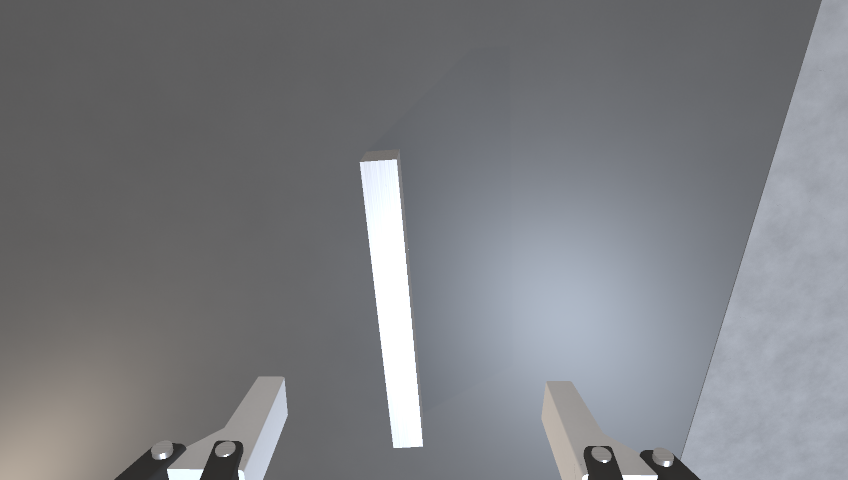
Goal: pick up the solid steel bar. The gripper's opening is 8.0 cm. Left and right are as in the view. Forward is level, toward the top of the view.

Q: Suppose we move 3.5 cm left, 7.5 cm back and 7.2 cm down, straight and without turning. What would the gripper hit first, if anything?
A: Nothing

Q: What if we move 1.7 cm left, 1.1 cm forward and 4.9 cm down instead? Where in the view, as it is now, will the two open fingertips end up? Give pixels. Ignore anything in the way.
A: (274, 293) and (475, 297)

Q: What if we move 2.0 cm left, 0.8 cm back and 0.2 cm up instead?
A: (220, 421) and (477, 425)
